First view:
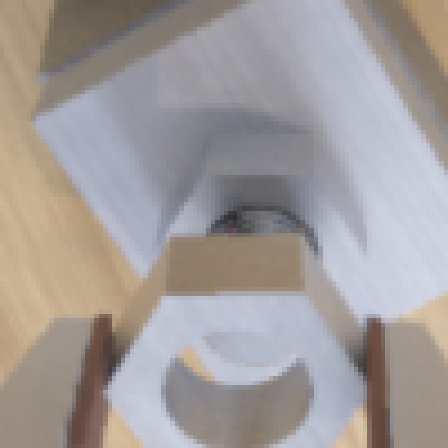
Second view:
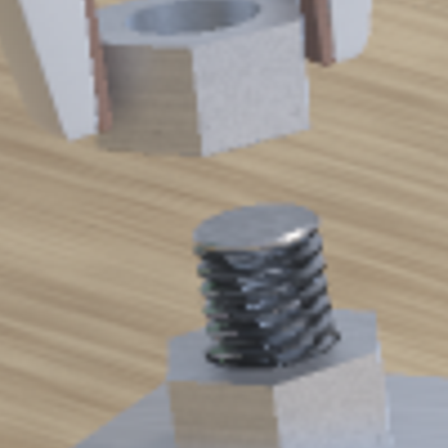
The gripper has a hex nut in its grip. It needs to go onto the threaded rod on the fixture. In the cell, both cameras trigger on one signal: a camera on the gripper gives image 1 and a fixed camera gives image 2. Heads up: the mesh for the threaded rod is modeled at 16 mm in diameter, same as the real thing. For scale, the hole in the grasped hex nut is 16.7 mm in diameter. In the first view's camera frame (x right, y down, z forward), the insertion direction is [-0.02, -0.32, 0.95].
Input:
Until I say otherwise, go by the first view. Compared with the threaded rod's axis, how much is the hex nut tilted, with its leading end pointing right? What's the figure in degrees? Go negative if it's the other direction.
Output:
-2

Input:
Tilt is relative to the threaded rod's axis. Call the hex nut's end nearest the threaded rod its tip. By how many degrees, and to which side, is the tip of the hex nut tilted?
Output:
2° to the left

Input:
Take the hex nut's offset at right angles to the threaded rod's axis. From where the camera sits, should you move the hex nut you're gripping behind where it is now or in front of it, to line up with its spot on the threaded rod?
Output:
Behind
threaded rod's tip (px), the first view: (256, 319)
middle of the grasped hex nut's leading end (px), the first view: (238, 327)
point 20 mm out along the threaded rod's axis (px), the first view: (250, 409)
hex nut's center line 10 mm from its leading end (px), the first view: (237, 374)
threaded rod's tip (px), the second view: (255, 223)
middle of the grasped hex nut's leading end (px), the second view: (204, 123)
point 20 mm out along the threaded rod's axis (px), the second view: (233, 66)
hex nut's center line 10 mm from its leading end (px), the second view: (196, 44)
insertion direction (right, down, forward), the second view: [0.11, 0.96, 0.26]
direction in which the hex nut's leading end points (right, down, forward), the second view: [0.08, 0.97, 0.24]
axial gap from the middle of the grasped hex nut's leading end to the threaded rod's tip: 12.0 mm
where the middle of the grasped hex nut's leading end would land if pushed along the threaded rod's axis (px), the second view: (218, 216)
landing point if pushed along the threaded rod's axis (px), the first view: (242, 277)

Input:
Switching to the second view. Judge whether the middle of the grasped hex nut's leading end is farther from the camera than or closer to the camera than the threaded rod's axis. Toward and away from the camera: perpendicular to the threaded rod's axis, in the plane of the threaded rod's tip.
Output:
farther
